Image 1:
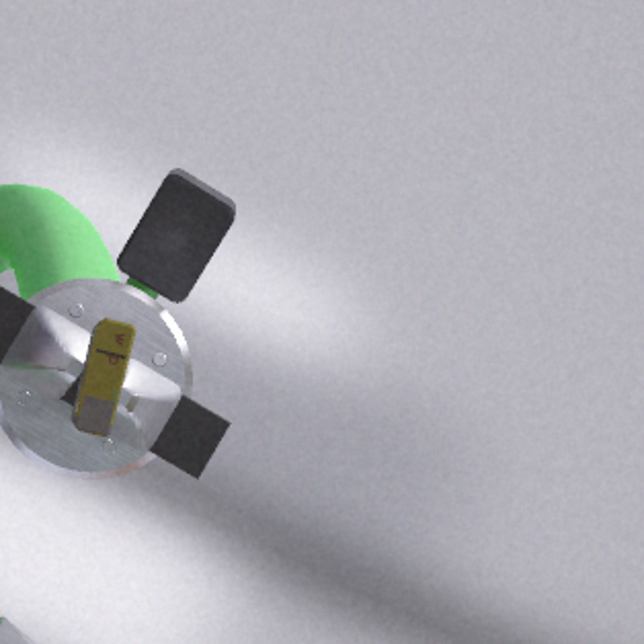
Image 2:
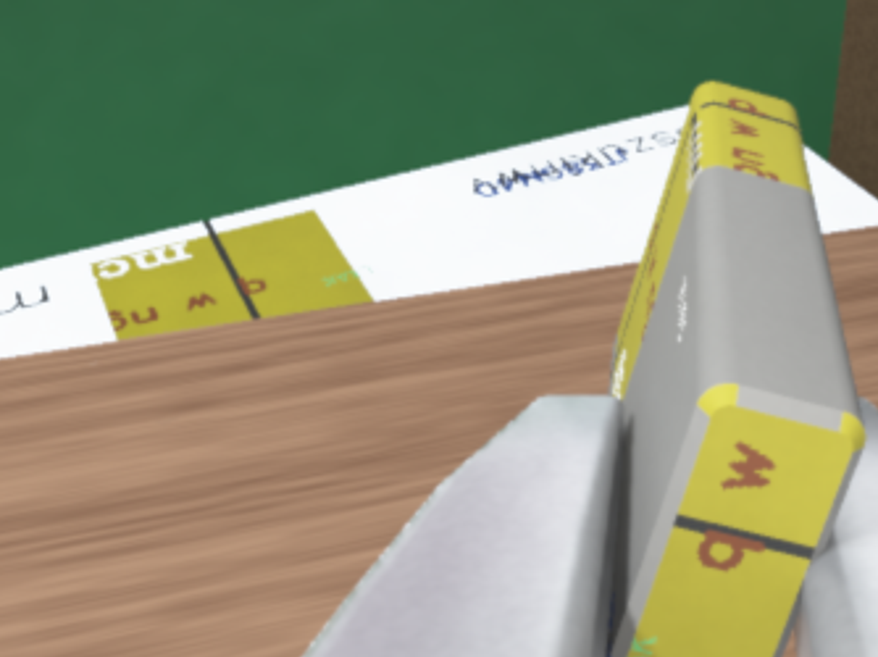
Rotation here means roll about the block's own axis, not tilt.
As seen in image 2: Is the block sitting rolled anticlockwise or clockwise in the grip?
Clockwise
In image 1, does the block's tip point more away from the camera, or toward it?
Toward
